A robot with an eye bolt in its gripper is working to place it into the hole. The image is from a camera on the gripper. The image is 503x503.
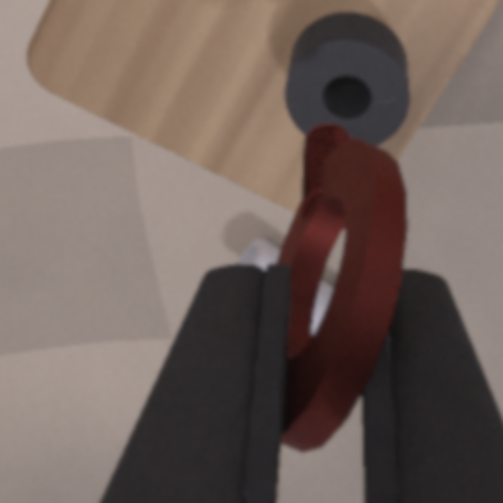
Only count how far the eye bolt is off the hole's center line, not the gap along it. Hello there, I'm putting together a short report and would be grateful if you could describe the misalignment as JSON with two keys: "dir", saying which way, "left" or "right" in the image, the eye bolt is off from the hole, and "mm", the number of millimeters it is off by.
{"dir": "left", "mm": 2.0}
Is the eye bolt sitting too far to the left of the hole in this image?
Yes
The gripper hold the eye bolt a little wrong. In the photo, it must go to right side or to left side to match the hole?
Right side
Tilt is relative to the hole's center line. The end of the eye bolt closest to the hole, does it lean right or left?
It leans left.
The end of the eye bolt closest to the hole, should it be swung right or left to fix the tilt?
It should be swung right.
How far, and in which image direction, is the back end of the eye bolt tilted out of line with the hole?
3.3° to the right
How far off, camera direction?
1.2 mm too close to the camera.
